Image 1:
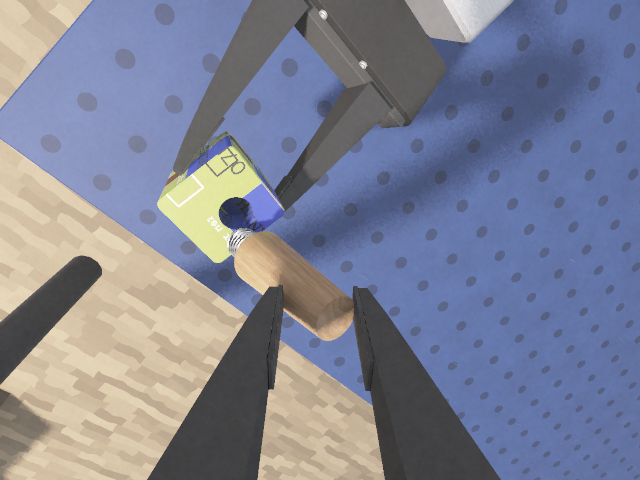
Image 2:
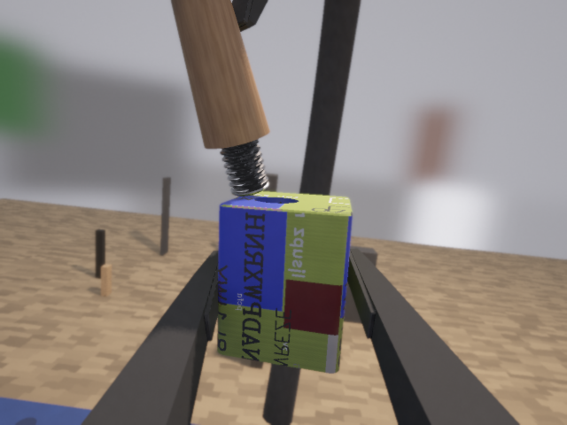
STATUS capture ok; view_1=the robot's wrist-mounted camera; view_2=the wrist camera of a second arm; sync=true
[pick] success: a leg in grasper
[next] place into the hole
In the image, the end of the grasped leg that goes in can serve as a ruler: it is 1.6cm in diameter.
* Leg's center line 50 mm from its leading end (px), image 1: (295, 285)
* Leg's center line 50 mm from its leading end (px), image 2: (214, 52)
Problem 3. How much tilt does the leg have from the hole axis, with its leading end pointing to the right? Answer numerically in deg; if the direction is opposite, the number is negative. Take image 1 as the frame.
-21
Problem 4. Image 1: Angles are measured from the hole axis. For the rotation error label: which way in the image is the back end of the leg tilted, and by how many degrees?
Right, 21°
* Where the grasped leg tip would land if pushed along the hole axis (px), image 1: (240, 239)
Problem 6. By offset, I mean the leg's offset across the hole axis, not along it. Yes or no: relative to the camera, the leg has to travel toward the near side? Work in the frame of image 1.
Yes
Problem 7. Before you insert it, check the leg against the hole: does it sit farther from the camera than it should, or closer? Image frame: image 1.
Farther
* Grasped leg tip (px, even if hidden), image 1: (241, 242)
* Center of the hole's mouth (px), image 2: (276, 200)
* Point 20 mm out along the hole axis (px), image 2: (279, 145)
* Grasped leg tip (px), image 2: (250, 188)
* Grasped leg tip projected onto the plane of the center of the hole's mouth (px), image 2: (250, 195)
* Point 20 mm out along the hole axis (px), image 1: (238, 229)
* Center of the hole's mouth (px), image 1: (236, 213)
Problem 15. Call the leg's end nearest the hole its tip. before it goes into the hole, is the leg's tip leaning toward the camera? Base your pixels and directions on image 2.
no
